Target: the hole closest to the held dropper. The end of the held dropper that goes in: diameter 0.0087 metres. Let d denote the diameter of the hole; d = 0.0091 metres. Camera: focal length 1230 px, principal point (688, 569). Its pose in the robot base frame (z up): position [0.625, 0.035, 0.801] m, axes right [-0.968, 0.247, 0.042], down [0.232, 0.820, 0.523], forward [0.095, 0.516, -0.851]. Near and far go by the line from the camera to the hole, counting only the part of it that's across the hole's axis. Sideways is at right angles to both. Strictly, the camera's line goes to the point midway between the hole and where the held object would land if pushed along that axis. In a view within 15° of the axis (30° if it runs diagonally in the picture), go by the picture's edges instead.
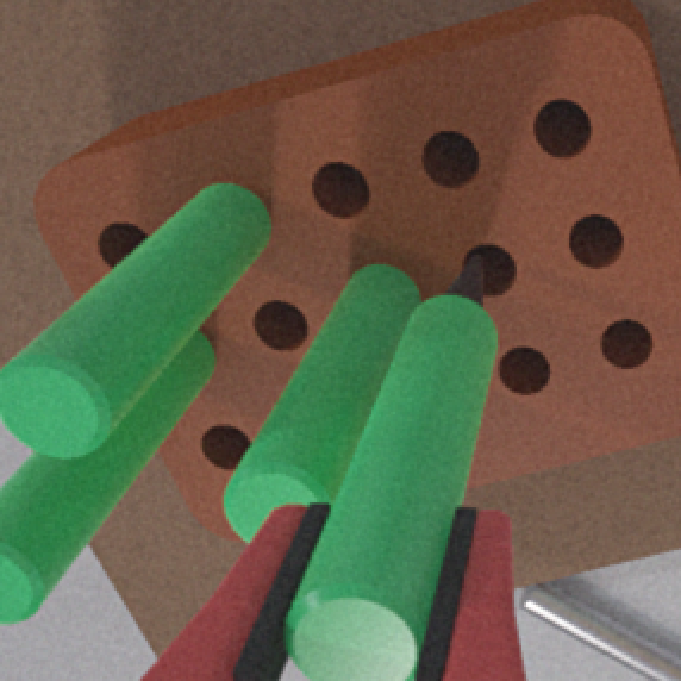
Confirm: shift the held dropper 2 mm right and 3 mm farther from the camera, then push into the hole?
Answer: Yes. It's already straight, so go ahead.
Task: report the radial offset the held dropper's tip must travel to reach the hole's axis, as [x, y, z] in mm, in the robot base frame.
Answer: [-0.4, 3.5, 0.0]
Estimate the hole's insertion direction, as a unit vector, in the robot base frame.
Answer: [0.00, 0.00, -1.00]
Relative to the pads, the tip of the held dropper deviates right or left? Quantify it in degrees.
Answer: 0°
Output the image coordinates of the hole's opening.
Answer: (489, 270)
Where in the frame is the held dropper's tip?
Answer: (476, 259)
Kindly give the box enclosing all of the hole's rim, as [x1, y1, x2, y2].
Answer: [461, 243, 516, 296]
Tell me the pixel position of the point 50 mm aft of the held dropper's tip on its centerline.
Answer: (438, 384)
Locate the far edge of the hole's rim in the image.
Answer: (481, 295)
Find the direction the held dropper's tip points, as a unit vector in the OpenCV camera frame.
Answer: [-0.05, -0.53, 0.85]
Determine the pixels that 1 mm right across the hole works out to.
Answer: 6.2
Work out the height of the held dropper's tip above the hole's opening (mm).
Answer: 5 mm
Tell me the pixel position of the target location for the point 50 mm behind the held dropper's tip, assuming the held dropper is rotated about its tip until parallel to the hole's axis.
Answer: (435, 382)
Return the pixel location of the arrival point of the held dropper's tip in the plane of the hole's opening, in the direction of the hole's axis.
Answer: (480, 250)
